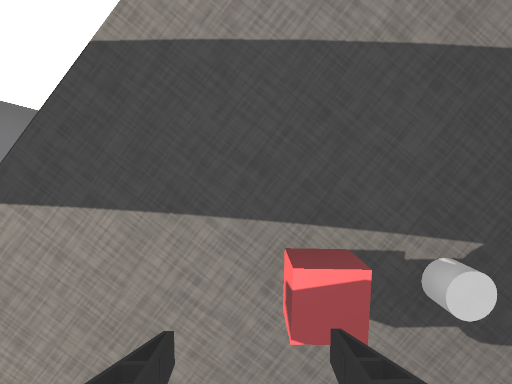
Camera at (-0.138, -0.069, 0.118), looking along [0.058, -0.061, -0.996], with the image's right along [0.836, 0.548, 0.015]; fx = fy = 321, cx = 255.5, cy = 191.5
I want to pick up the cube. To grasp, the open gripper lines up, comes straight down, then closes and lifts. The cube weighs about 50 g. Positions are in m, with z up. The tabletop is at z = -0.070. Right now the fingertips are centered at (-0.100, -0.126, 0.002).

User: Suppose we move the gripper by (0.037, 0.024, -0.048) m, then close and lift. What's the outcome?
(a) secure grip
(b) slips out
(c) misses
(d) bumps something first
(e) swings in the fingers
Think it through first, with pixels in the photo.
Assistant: Open fingertips: (279, 296) and (390, 295)
Their height above the table: 0.023 m
Way in: clear.
The fingers overlap it by 0.015 m from their tips.
Width at the pads: 0.037 m
Once gripped, the pads press on it head-on.
Weight: about 50 g
Center of mass: (322, 292), 0.001 m horizontally from the middle of where it's gripped
The pads can hold that.
Answer: a
